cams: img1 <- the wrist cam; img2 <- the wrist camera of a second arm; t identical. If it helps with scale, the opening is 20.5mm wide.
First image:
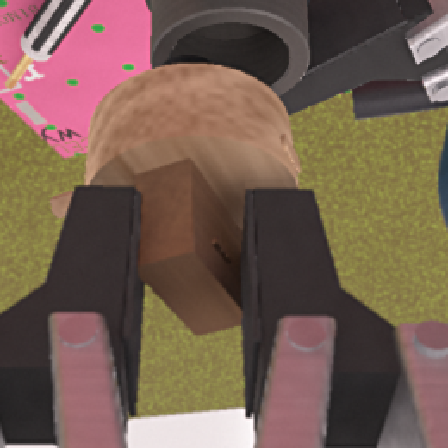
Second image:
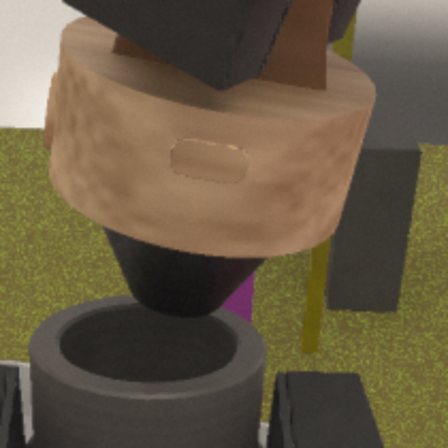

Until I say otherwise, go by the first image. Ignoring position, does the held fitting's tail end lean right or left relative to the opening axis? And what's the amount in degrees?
1.7 degrees right

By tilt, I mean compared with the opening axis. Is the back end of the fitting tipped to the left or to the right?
right

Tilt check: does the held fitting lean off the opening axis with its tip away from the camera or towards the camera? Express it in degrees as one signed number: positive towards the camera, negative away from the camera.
-9.0

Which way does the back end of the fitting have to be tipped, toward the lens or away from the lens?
Away from the lens
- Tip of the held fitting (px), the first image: (187, 78)
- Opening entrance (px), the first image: (229, 64)
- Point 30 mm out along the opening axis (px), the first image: (233, 220)
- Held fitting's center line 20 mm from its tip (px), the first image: (190, 170)
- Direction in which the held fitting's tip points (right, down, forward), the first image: [-0.02, -0.85, 0.52]
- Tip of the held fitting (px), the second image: (175, 294)
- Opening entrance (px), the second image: (148, 339)
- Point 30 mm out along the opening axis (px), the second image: (154, 66)
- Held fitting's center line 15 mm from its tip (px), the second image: (198, 173)
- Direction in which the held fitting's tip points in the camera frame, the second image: [-0.15, 0.78, 0.60]
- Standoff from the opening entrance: 3.0 mm
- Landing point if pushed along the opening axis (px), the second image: (174, 317)
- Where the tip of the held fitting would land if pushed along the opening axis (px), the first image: (187, 64)

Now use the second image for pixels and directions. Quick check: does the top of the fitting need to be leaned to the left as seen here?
Yes.
